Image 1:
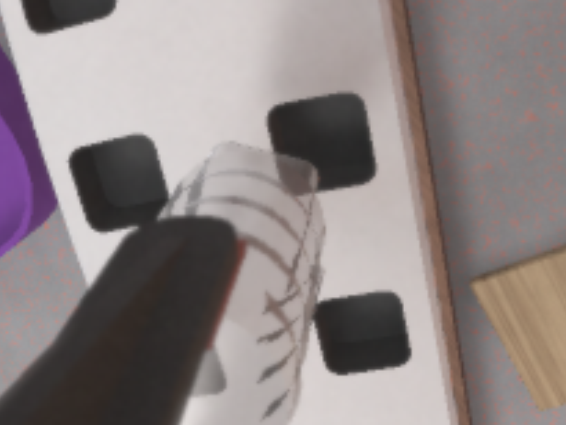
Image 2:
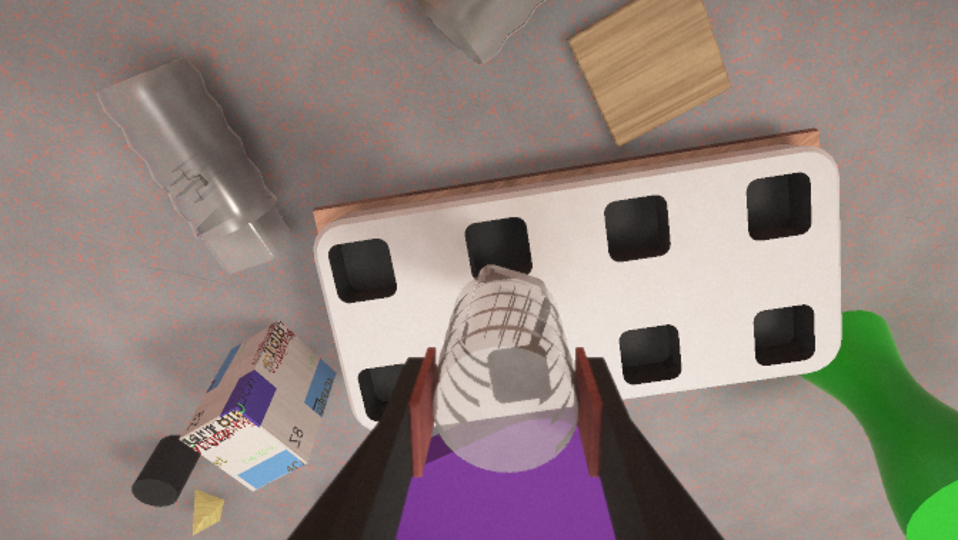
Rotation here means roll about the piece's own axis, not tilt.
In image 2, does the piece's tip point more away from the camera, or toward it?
Away
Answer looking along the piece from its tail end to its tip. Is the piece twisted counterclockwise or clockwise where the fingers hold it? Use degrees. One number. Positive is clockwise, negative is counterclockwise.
17
